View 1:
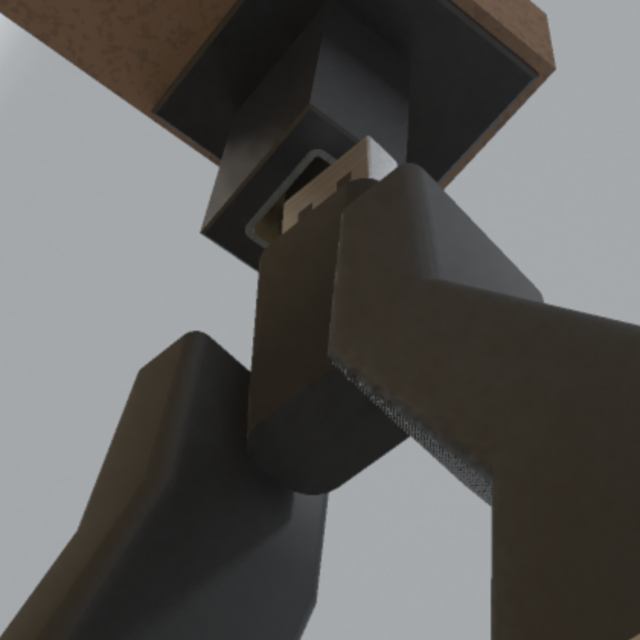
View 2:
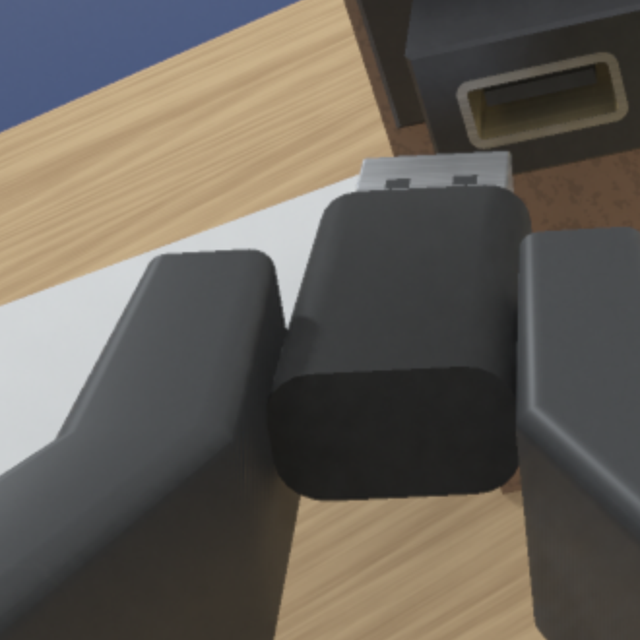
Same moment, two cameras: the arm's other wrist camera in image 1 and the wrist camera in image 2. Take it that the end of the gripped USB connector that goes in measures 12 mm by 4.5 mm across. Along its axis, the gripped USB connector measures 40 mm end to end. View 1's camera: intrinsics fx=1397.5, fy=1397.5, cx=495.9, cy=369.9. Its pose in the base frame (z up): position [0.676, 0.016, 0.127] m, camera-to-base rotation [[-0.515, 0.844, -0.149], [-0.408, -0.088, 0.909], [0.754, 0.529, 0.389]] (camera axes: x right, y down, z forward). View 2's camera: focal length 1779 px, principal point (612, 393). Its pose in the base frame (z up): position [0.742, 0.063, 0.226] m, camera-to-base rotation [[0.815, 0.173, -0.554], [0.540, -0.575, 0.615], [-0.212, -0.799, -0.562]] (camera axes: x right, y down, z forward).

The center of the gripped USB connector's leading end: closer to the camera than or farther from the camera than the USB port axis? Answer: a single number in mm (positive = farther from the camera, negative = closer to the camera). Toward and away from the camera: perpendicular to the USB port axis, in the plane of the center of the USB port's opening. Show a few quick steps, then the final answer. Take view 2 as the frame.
View 2: tip at (439, 179), USB port at (542, 101)
View 1: tip at (340, 183), USB port at (301, 205)
Let g be the gap along the axis, d the offset away from view 2's camera, and s the offset to the right in view 2
s ≈ -8.3 mm
In view 2 it looks 6.3 mm out along the axis: 0.43 g + 0.9 d + 0.06 s = 6.3
In view 1 it looks -3.0 mm out along the axis: 0.47 g - 0.62 d + 0.63 s = -3.0
Solving: g = 9.0 mm, d = 3.2 mm
Final answer: 3.2
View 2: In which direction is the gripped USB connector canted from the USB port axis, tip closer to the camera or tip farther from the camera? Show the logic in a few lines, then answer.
Tip at (439, 179)
30 mm back along its center line: (408, 359)
If it were straight, that would be at (419, 386)
The difference has a component of 25.8 px closer to the camera
At about 12.27 px/mm, that's 25.8 / 12.27 = 2.1 mm
Its tail end leans asin(2.1 / 30) = 4° that way, so its tip points farther from the camera
Final answer: Farther
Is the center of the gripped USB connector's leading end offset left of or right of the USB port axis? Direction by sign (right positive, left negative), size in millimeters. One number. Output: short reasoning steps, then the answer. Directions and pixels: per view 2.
Tip at (439, 179), USB port at (542, 101)
Gap along the axis ≈ 9.0 mm
Pushed straight in, it lands at (443, 130)
Its miss has a component of 97.5 px left
Scale that way ≈ 11.72 px/mm
Offset = 97.5 / 11.72 = 8.3 mm
Final answer: -8.3
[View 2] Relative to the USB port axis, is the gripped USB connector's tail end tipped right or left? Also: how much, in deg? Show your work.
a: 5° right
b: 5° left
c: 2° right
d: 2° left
Tip at (439, 179)
30 mm back along its center line: (408, 359)
If it were straight, that would be at (419, 386)
The difference has a component of 12.2 px left
At about 14.89 px/mm, that's 12.2 / 14.89 = 0.8 mm
Its tail end leans asin(0.8 / 30) = 2° that way, so its tip points right
Final answer: d
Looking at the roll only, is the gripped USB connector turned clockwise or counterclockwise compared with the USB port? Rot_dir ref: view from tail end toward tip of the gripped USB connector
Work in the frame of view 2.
Clockwise
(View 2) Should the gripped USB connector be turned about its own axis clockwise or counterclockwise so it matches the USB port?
Counterclockwise
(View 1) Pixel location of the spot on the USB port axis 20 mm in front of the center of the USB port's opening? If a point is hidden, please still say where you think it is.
(284, 299)
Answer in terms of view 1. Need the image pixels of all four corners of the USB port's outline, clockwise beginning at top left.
(317, 154), (352, 180), (285, 254), (251, 230)
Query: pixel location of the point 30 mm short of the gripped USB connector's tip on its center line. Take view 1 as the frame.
(341, 354)
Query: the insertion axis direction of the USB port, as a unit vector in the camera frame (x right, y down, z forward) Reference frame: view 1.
[-0.03, -0.56, 0.83]
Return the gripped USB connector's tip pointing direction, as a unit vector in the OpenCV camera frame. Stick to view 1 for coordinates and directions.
[-0.09, -0.60, 0.80]
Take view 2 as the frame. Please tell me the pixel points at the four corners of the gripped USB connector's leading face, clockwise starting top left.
(362, 157), (510, 149), (514, 200), (369, 207)
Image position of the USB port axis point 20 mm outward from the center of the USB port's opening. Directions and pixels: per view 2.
(543, 215)
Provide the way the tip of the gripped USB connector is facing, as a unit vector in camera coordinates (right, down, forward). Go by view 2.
[-0.01, -0.51, 0.86]
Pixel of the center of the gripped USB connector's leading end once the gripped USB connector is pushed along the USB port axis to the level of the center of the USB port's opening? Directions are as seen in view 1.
(345, 145)
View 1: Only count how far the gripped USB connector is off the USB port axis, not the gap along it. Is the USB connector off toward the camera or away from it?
toward
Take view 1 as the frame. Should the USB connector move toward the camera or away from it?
away
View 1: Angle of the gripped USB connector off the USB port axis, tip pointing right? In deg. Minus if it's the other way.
-4
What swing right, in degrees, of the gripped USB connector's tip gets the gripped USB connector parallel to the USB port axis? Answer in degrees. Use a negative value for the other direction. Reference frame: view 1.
4
